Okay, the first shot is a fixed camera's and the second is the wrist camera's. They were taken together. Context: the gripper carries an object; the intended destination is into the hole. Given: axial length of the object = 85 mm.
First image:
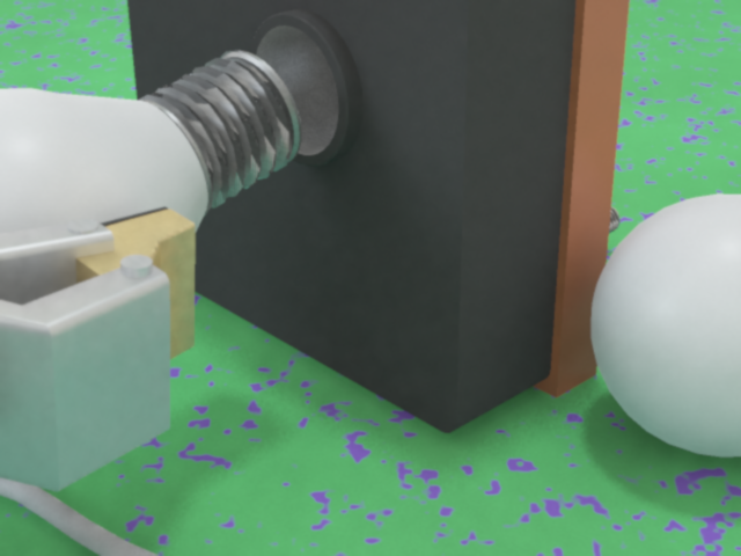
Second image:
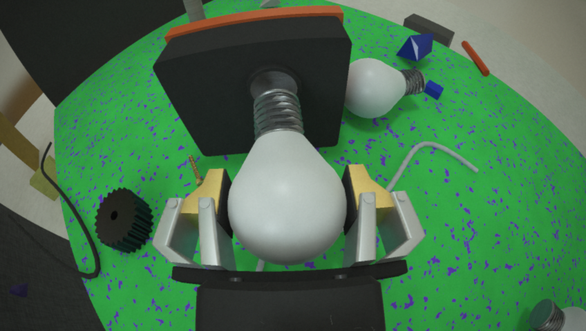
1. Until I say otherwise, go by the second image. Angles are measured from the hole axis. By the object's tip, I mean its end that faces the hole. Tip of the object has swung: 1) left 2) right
1
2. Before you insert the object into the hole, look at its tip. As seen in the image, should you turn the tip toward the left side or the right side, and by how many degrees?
The right side, 4 degrees
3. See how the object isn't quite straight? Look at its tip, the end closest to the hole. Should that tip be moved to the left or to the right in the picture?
Right
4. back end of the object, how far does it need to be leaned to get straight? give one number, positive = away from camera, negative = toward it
-10°
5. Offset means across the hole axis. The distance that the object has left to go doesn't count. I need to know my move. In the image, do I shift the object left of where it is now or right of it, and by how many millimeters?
Left of it, 1 mm
